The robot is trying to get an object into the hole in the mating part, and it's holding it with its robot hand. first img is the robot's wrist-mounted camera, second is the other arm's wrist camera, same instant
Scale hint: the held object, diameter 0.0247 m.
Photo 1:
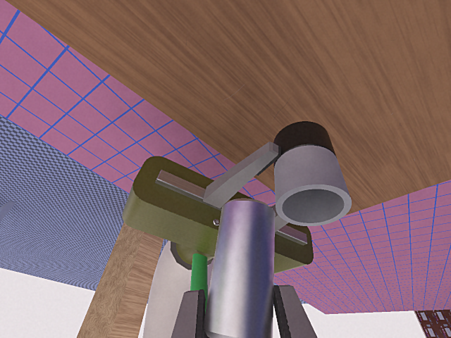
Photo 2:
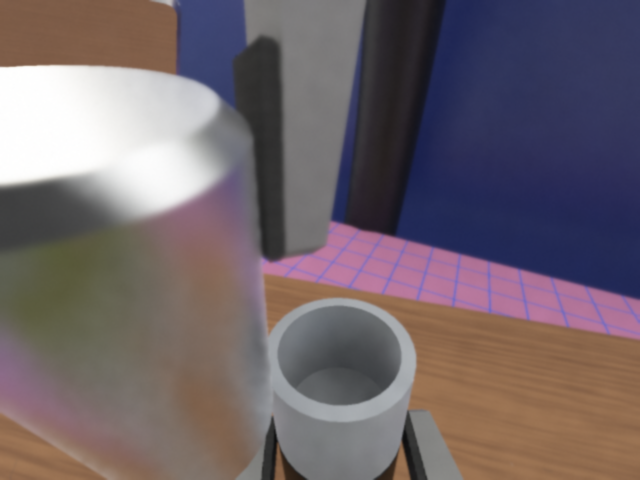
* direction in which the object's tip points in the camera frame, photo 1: [0.13, -0.84, 0.52]
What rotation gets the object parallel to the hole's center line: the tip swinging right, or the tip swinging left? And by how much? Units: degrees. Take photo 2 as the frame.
3° right
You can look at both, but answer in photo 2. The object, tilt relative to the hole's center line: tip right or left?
left
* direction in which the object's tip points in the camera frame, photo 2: [-0.08, 0.75, 0.65]
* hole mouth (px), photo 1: [312, 207]
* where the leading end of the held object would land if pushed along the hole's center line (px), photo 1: [248, 202]
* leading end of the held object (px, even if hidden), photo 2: [200, 414]
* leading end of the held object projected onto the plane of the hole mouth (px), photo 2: [204, 423]
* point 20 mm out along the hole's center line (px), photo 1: [319, 248]
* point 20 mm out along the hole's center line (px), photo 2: [339, 273]
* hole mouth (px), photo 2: [339, 346]
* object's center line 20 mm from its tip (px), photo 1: [244, 251]
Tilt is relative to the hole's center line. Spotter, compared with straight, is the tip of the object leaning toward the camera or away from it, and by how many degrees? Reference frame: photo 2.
Away from the camera, 12°
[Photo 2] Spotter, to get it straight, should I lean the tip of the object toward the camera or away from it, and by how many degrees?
Toward the camera, 12°
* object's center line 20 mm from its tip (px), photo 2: [169, 353]
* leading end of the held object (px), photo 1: [248, 207]
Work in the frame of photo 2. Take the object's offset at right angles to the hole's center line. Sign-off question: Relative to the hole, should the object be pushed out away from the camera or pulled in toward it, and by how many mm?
Out away from the camera, 9.8 mm
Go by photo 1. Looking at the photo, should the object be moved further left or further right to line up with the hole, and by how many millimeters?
Further right, 29.1 mm
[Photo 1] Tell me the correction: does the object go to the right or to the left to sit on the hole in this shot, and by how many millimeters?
To the right, 29.1 millimeters
